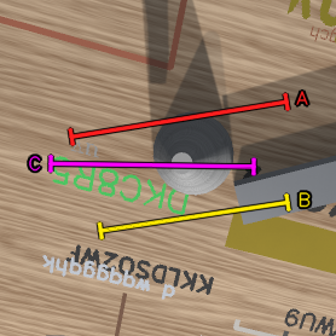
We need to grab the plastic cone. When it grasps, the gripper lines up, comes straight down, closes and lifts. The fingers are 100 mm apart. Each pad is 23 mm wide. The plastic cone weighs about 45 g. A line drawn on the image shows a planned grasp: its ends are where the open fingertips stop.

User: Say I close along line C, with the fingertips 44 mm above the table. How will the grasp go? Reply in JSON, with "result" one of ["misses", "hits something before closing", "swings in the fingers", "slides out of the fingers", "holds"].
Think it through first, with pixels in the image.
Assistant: Open fingertips: (50, 163) and (253, 166)
Way in: clear.
The fingers overlap it by 24 mm from their tips.
Width at the pads: 22 mm
Once gripped, the pads press on it about 15° from head-on.
Weight: about 45 g
Center of mass: (190, 156), 1 mm horizontally from the middle of where it's gripped
The pads can hold that.
Answer: {"result": "holds"}
